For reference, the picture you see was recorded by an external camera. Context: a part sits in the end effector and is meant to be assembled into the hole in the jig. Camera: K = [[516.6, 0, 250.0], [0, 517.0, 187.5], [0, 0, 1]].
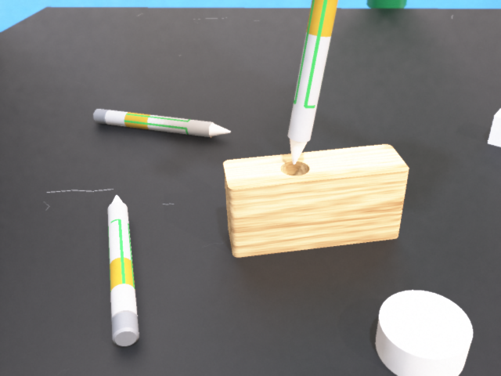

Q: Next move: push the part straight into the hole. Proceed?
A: No. Swing the part's tail end 9 deg left and 5 deg towards the camera, pivoting on its bottom. Then slide it straight in.

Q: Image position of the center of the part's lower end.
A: (293, 164)

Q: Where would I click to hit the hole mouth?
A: (294, 167)

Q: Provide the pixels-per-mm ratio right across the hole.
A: 2.1

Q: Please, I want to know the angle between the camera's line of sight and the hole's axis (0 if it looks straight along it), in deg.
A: 59 deg

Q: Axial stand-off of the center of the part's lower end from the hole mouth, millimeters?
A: 2 mm

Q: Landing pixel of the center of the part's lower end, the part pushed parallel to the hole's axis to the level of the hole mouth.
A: (293, 167)
